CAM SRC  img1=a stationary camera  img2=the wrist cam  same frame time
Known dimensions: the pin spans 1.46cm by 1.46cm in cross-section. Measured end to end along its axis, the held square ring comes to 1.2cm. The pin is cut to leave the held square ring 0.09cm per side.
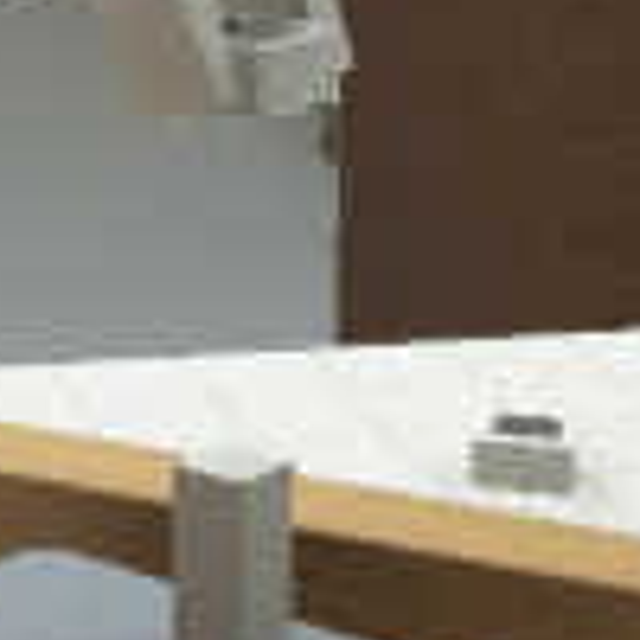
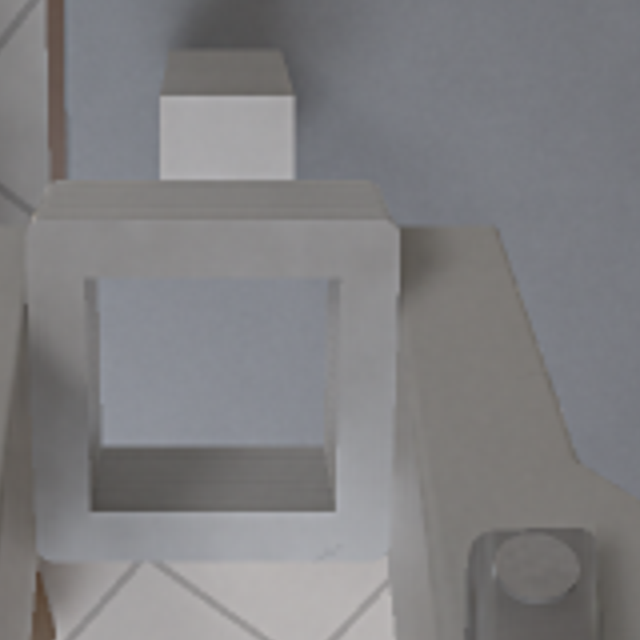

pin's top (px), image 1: (233, 462)
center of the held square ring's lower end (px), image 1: (242, 98)
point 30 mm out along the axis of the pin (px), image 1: (235, 292)
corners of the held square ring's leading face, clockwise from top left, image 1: (144, 100), (227, 77), (341, 97), (259, 121)
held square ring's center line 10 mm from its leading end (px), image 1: (243, 40)
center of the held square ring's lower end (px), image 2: (212, 340)
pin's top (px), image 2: (227, 160)
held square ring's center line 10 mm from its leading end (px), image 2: (212, 387)
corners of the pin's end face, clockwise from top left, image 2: (160, 95), (294, 95), (292, 225), (161, 225)
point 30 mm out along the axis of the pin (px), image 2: (229, 227)
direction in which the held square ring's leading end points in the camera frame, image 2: [0.00, -0.25, 0.97]
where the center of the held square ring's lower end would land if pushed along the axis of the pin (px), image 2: (212, 160)
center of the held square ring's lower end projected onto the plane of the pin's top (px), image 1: (238, 459)

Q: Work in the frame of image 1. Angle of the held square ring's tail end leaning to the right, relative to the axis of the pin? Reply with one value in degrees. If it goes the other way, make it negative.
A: 0.0

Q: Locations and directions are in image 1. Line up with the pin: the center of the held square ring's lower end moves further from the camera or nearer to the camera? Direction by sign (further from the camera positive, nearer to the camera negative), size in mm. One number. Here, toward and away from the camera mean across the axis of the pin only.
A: -1.3
